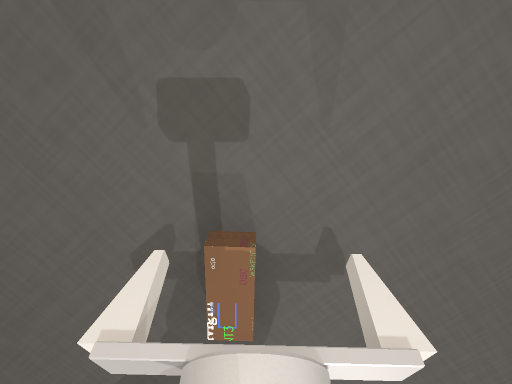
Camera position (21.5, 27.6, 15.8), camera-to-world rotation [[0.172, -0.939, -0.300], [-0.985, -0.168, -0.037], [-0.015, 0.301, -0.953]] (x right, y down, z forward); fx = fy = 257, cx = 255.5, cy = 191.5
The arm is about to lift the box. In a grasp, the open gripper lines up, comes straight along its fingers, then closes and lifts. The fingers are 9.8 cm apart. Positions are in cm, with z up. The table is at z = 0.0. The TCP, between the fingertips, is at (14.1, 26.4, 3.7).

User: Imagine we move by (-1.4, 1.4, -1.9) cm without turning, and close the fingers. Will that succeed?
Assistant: Yes
